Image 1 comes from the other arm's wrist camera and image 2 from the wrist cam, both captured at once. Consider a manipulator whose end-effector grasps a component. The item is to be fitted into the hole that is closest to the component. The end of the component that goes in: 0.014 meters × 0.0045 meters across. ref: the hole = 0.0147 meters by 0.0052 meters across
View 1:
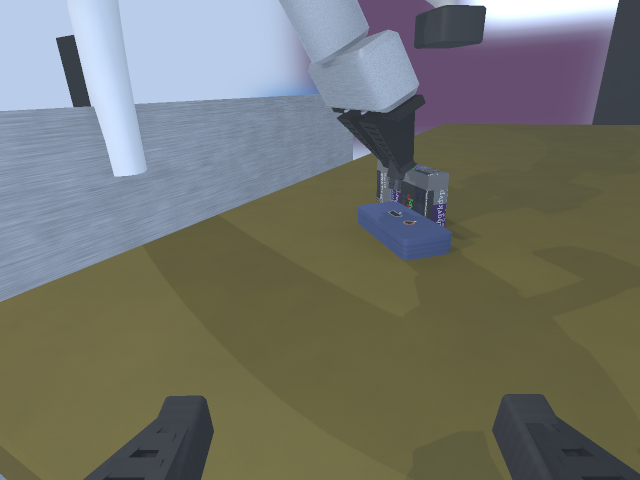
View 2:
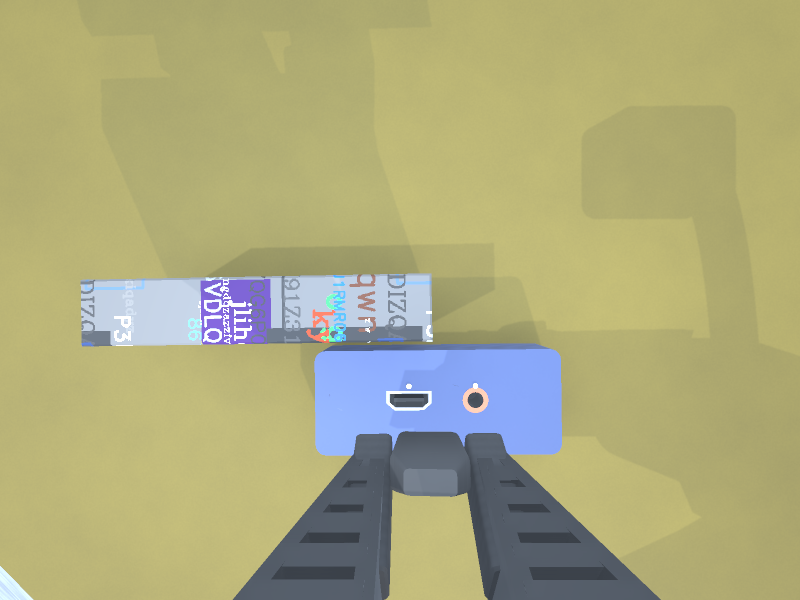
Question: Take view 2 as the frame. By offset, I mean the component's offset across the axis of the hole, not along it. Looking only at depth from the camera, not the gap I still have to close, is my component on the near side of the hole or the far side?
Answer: It's on the far side.

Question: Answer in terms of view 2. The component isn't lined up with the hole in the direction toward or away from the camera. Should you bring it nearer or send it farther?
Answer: Nearer

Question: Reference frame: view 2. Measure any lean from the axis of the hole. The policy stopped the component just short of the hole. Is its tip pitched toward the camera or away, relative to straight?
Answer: Its tip is pitched away from the camera.

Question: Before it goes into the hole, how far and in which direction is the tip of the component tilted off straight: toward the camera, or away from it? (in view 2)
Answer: 11° away from the camera

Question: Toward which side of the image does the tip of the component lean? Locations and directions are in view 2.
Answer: Right

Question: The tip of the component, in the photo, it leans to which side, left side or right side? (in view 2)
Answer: right

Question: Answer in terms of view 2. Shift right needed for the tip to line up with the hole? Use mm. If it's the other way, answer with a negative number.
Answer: -5.1

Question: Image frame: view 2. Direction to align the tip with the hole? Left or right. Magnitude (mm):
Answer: 5.1 mm left
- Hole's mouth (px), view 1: [394, 213]
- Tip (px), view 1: [393, 189]
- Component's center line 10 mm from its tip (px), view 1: [395, 176]
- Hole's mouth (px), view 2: [409, 400]
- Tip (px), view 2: [428, 439]
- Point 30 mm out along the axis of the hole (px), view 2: [410, 433]
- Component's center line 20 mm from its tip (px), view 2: [429, 457]
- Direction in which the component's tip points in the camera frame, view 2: [0.07, 0.19, 0.98]
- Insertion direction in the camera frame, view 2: [0.02, 0.00, 1.00]
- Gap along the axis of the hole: 22.7 mm
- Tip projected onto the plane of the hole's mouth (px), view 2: [424, 413]
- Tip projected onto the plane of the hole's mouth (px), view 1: [392, 216]

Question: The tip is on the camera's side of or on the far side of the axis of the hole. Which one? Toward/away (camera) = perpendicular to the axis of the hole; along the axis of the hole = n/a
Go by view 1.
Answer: Camera's side

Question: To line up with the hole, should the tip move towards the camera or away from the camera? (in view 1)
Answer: Away

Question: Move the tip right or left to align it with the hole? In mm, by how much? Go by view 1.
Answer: 1.7 mm right

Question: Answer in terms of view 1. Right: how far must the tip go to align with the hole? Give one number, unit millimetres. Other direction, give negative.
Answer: 1.7
